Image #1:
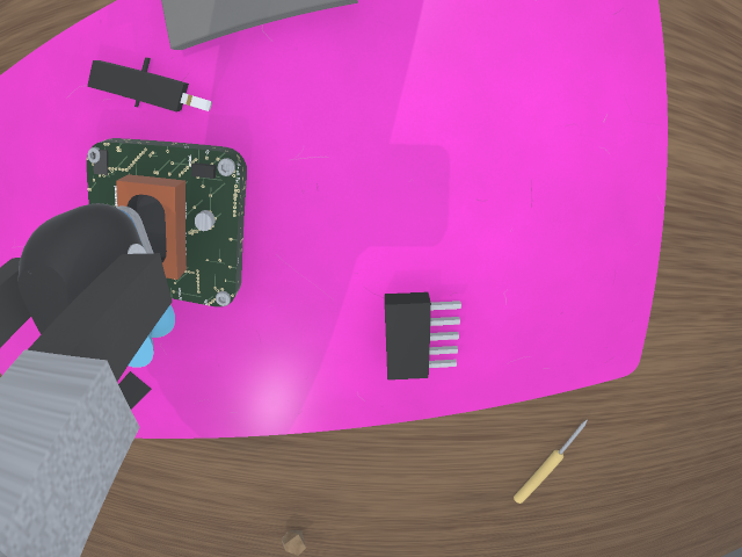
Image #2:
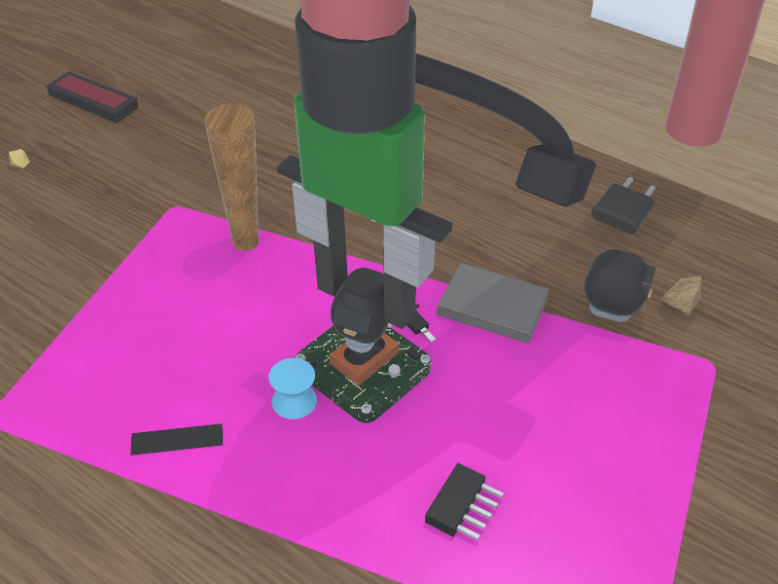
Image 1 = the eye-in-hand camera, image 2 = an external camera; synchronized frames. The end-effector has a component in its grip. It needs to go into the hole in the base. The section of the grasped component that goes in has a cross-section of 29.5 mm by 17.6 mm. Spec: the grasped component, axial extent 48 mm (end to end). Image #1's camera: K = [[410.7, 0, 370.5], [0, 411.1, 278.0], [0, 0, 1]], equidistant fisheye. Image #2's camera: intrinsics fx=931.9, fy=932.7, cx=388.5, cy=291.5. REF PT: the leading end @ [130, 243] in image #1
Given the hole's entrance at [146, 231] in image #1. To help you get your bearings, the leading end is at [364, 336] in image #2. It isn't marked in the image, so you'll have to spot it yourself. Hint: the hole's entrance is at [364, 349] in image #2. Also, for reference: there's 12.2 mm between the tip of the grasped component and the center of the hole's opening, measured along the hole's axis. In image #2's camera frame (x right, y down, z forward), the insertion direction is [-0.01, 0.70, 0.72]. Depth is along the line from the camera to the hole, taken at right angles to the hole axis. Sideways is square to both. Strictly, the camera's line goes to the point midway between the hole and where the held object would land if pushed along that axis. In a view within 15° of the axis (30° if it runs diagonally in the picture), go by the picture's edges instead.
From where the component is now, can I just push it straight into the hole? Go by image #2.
Not yet. Twist the component 21 degrees clockwise, as seen from its rear end. Then slide it straight in.

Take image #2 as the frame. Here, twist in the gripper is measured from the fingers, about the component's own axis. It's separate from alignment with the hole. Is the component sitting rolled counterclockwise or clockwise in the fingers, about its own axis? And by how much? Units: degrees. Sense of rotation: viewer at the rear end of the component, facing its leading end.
10 degrees counterclockwise

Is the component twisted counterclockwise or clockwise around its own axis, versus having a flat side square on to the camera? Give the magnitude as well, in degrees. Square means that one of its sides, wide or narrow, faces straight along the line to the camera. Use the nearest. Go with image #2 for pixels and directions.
23 degrees clockwise

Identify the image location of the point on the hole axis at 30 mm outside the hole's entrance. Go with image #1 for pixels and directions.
[105, 265]

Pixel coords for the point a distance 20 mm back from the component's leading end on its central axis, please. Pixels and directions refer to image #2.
[364, 315]

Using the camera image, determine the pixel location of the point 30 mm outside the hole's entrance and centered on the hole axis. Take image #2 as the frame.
[364, 317]

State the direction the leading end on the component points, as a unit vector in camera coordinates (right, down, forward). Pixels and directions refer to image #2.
[-0.03, 0.71, 0.70]

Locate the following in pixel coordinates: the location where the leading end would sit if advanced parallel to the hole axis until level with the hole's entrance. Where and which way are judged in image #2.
[364, 348]

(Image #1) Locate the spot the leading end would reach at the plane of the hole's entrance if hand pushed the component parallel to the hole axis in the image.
[146, 231]
